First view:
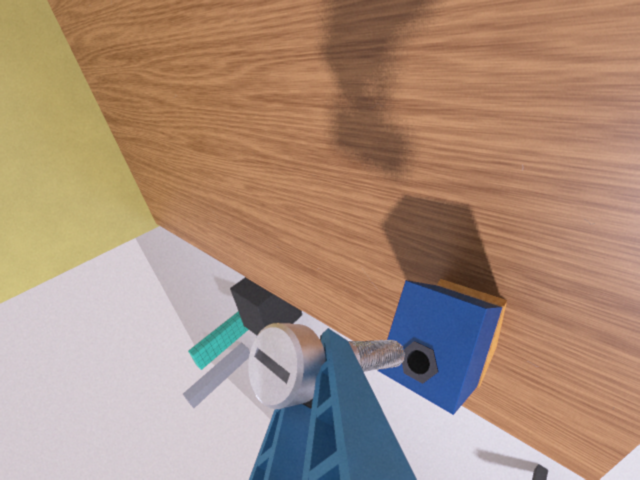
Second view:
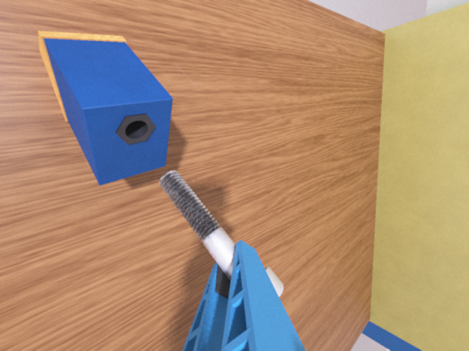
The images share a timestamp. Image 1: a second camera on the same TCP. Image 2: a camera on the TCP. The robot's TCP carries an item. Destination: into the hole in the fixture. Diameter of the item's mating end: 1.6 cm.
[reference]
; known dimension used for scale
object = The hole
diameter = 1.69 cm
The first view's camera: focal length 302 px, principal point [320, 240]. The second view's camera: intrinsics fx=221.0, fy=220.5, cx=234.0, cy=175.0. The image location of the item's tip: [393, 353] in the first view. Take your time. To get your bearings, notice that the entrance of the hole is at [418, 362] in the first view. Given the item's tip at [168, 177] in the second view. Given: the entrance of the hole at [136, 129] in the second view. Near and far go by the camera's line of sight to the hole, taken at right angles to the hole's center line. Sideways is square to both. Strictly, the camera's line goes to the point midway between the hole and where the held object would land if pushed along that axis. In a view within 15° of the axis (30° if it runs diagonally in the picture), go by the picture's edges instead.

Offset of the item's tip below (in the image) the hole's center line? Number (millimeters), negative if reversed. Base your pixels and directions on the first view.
-10.6
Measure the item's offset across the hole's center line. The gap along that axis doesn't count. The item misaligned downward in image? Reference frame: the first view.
No
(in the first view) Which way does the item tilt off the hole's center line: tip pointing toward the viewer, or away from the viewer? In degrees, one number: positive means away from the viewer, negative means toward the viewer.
-1
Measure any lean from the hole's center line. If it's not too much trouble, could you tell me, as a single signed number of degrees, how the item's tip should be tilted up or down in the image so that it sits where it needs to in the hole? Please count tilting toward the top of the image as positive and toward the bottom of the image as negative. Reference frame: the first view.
+5°
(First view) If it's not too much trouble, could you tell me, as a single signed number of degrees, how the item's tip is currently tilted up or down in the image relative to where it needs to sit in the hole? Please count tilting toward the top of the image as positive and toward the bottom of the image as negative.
-5°
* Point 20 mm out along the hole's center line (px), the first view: [408, 366]
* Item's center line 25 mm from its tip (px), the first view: [373, 355]
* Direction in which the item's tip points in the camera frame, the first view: [0.63, 0.23, 0.74]
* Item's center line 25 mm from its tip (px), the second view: [188, 203]
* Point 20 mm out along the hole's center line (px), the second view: [148, 147]
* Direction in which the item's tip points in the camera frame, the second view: [-0.63, -0.71, 0.31]
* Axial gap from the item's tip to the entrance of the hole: 43.0 mm
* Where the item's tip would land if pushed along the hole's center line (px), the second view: [142, 139]
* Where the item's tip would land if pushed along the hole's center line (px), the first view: [416, 345]
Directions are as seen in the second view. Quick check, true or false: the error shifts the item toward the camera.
False
